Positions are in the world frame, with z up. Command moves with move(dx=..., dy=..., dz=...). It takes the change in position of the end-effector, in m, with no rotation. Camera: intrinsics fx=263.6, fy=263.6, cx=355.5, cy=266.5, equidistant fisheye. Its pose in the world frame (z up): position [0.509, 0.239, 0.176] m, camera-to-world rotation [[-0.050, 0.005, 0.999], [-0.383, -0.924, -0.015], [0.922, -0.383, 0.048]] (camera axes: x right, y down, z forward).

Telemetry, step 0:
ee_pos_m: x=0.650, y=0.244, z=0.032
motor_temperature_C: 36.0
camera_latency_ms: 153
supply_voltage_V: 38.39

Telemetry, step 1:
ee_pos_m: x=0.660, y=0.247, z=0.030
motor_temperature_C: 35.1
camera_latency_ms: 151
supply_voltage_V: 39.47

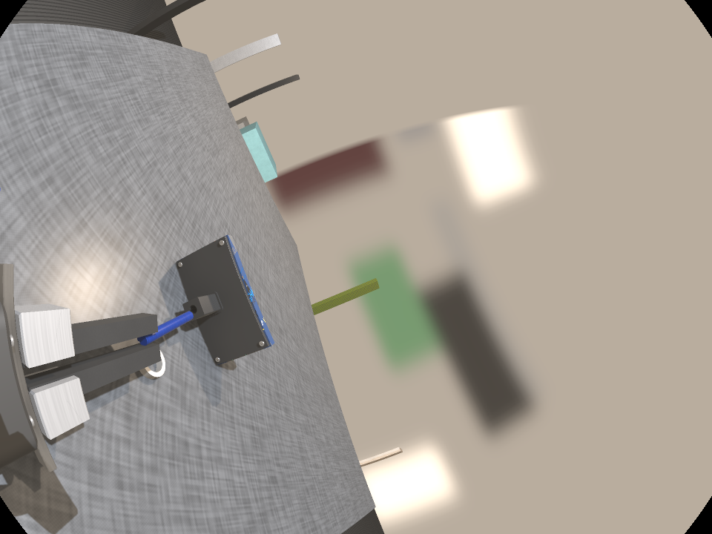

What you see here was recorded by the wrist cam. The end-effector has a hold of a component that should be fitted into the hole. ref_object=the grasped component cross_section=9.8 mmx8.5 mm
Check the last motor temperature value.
35.1 C

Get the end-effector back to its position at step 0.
move(dx=-0.010, dy=-0.003, dz=0.002)

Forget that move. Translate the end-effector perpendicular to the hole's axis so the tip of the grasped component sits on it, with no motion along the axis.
move(dx=0.000, dy=0.005, dz=0.000)
